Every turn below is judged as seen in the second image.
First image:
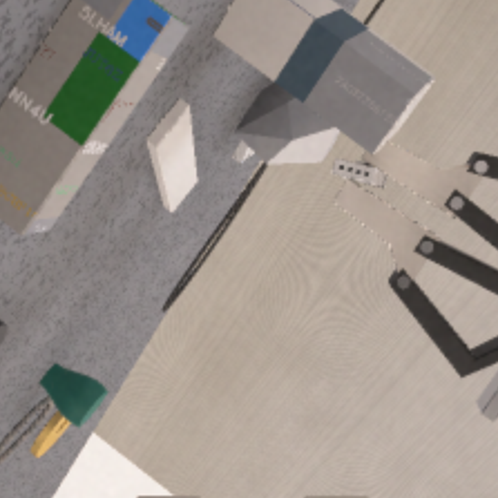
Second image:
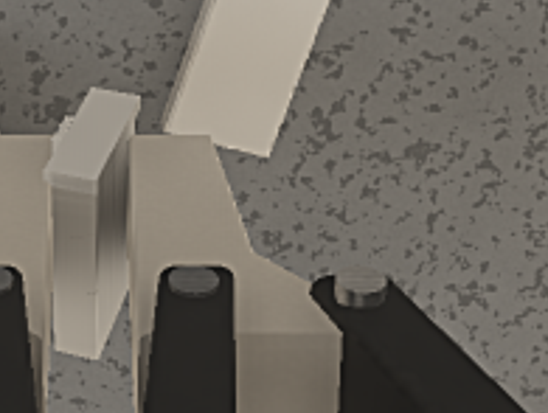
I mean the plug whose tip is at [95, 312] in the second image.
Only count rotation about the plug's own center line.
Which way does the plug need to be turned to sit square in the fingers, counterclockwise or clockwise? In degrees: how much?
counterclockwise, 18 degrees
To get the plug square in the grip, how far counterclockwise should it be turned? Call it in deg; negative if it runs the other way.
18
